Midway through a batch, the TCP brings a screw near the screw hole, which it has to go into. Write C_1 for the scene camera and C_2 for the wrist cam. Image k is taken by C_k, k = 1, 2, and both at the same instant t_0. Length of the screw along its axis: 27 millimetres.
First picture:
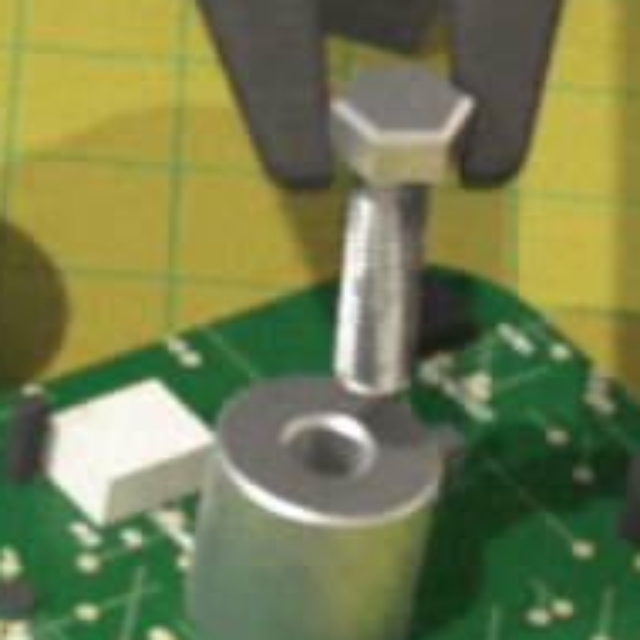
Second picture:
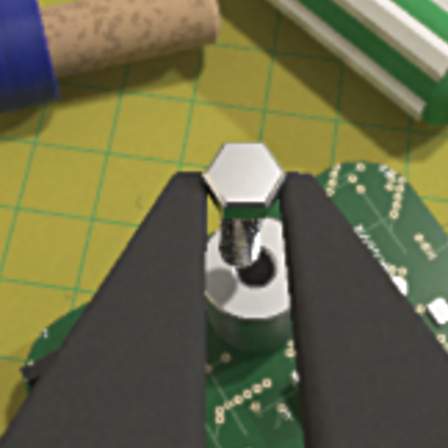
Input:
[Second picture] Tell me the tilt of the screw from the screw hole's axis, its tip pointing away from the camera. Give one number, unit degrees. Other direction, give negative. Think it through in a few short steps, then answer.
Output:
Tip at [238, 250]
20 mm back along its center line: [242, 194]
If it were straight, that would be at [231, 195]
The difference has a component of 0.9 px toward the camera
At about 6.77 px/mm, that's 0.9 / 6.77 = 0.1 mm
Its tail end leans asin(0.1 / 20) = 0° that way
So: 0
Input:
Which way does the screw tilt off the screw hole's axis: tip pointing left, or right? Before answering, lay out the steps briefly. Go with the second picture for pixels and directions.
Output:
Tip at [238, 250]
20 mm back along its center line: [242, 194]
If it were straight, that would be at [231, 195]
The difference has a component of 11.5 px right
At about 7.46 px/mm, that's 11.5 / 7.46 = 1.5 mm
Its tail end leans asin(1.5 / 20) = 4° that way, so its tip points left
So: left
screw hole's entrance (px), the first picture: [328, 445]
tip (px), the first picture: [373, 371]
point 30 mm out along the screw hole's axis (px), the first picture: [390, 145]
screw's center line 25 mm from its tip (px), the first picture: [400, 118]
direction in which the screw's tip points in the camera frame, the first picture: [0.02, 0.80, 0.60]
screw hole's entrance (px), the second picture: [255, 266]
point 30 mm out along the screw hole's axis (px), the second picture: [247, 185]
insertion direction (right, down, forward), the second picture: [0.07, 0.44, 0.89]
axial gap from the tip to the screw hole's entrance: 7.6 mm
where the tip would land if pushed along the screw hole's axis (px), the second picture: [240, 268]
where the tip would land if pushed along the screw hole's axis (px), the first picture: [357, 445]
